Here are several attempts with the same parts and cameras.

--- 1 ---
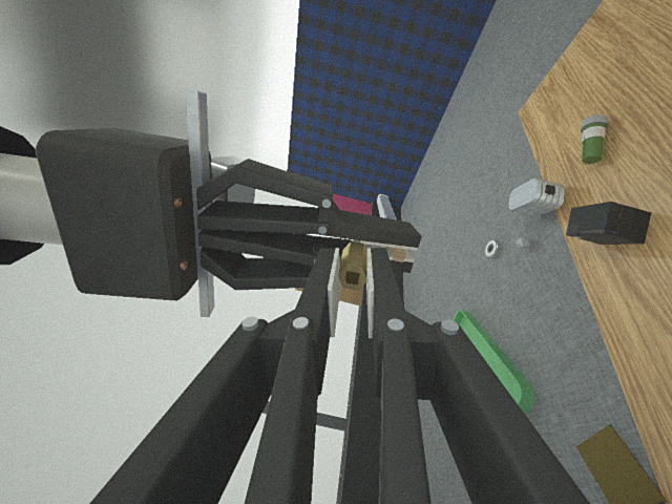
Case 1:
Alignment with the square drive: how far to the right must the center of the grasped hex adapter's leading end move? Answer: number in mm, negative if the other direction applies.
24.8
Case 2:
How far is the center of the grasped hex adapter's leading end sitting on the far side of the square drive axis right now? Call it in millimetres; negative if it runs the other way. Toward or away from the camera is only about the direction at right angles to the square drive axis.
-7.3
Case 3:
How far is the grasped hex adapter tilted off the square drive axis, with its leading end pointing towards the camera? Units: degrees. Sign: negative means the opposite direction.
-1
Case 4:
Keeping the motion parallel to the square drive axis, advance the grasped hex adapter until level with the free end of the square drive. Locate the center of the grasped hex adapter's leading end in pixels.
[355, 251]
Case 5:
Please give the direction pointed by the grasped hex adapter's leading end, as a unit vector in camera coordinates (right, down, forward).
[0.09, -0.40, 0.91]

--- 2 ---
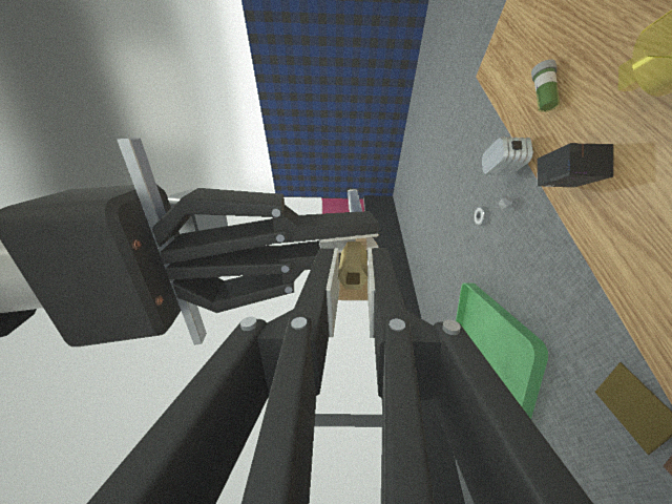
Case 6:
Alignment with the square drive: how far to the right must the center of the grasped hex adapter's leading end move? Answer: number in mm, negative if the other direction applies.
4.8
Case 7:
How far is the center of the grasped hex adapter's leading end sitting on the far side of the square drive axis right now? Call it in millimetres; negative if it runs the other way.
0.0
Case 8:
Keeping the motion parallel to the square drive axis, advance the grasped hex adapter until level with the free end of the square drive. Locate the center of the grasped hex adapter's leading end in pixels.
[353, 247]
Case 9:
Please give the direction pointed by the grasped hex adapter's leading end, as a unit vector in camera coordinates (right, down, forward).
[0.06, -0.41, 0.91]

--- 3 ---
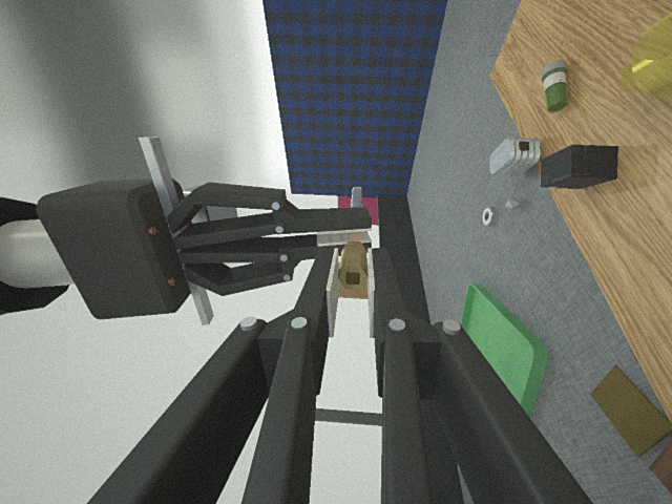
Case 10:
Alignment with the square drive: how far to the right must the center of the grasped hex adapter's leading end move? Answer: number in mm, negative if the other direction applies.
0.0
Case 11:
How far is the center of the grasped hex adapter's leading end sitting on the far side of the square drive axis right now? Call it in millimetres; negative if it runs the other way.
0.0
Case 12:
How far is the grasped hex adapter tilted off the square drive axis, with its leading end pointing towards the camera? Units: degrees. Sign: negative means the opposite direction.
0
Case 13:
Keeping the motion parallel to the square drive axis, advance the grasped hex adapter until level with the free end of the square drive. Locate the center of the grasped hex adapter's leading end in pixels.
[354, 239]
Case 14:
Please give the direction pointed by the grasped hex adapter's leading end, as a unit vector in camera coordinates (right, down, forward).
[0.06, -0.41, 0.91]

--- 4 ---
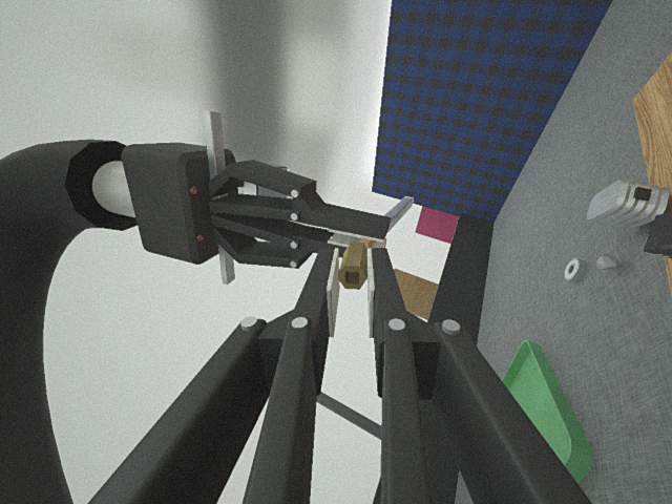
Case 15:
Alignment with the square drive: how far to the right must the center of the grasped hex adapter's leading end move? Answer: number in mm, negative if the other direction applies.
0.0
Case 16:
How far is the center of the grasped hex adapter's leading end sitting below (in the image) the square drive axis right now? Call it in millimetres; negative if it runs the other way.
0.0
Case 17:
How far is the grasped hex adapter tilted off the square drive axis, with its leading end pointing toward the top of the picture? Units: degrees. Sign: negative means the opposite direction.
1
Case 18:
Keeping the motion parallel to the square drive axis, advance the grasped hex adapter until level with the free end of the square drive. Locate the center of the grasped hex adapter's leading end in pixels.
[362, 246]
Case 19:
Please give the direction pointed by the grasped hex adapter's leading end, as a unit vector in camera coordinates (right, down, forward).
[0.12, -0.39, 0.91]

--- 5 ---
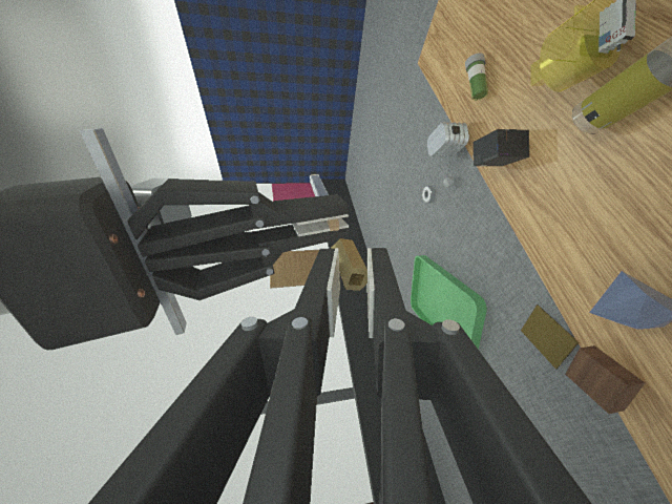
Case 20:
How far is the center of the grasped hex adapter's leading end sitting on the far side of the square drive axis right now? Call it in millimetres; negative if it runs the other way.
1.7
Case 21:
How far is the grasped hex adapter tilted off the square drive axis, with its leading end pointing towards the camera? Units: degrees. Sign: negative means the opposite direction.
3
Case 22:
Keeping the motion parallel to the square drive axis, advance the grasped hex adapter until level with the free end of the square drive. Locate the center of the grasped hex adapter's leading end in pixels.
[334, 228]
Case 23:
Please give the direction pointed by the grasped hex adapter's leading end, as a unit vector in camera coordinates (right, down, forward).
[-0.22, -0.49, 0.84]

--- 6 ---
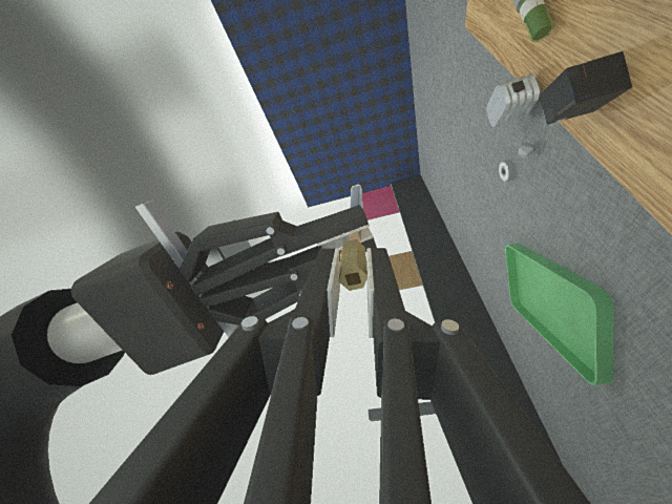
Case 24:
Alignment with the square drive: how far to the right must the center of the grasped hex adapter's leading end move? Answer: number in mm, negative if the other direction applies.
1.3
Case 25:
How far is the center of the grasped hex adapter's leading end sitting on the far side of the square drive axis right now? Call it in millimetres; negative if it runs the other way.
-0.6
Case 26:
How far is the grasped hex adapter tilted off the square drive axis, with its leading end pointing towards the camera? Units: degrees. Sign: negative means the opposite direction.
2
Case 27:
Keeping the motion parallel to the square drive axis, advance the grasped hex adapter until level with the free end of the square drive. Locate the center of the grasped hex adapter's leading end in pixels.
[353, 238]
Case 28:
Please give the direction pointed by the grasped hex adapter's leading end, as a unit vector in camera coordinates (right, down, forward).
[0.02, -0.46, 0.89]

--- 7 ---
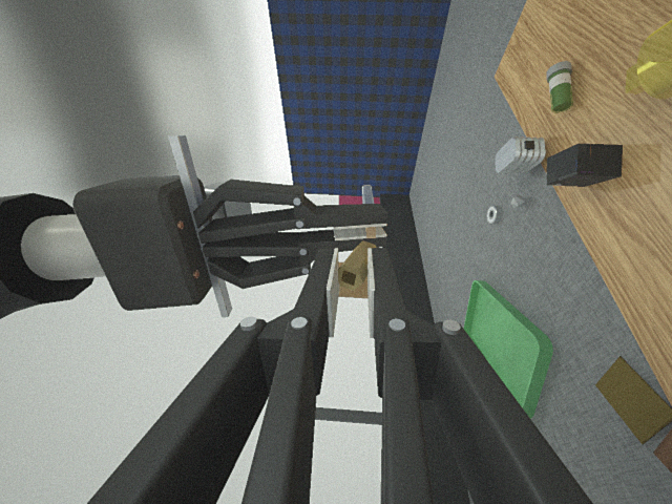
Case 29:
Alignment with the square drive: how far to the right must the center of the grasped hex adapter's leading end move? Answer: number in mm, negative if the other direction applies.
3.4
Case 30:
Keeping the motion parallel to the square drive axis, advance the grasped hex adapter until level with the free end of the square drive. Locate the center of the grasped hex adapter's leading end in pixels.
[366, 233]
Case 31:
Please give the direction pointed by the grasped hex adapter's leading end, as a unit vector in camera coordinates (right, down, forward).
[0.37, -0.40, 0.84]
